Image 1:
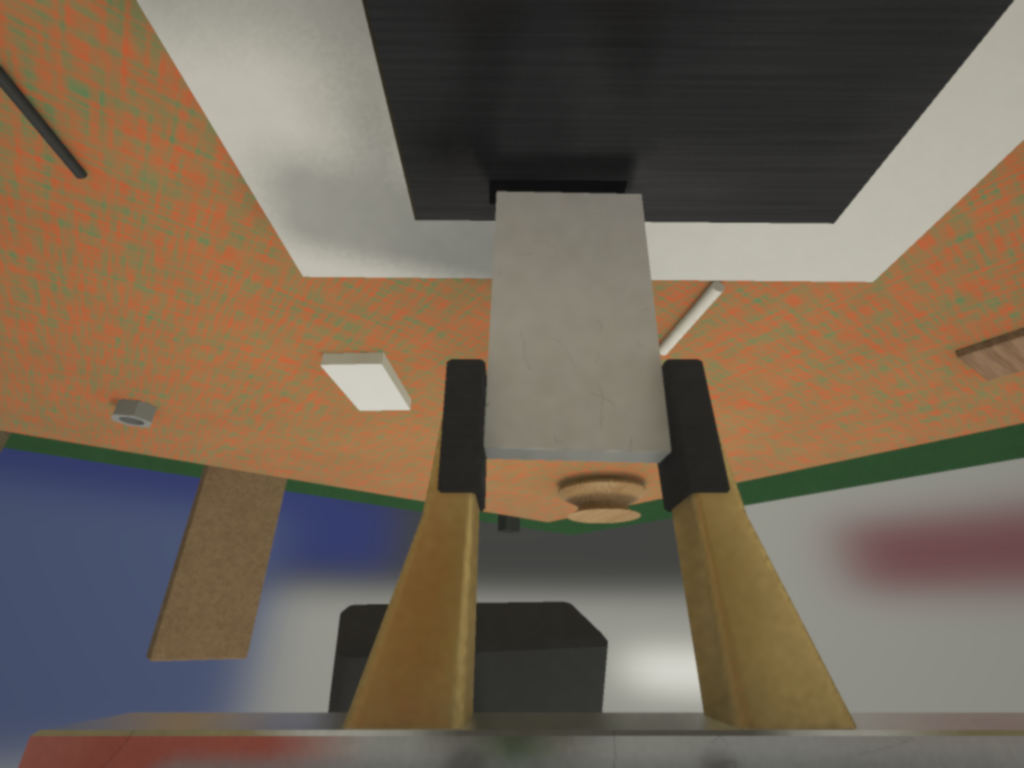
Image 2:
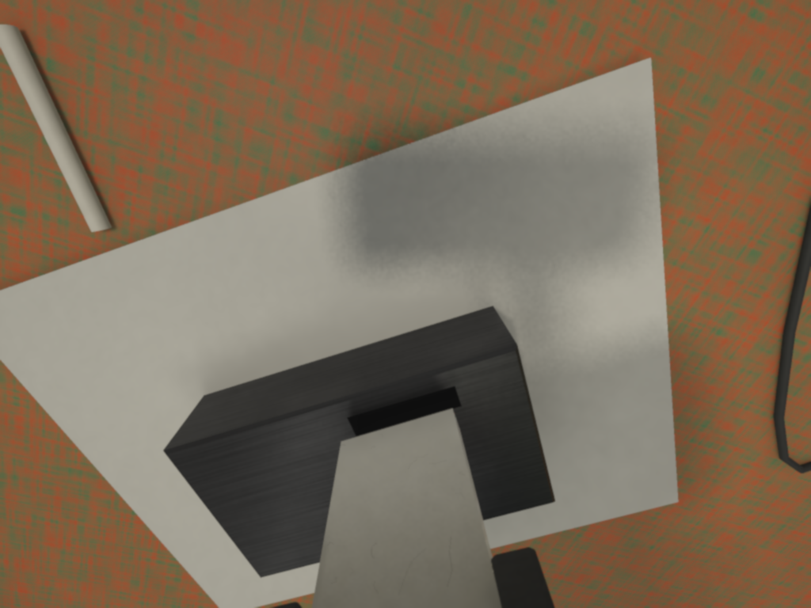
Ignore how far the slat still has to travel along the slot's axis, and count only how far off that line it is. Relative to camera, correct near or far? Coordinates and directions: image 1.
Far
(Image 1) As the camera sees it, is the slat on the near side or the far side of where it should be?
the near side
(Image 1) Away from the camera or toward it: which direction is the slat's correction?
Away from the camera.
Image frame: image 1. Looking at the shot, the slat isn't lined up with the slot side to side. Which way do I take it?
Left
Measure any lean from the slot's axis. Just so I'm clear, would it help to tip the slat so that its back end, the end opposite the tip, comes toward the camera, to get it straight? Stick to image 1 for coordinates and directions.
Yes
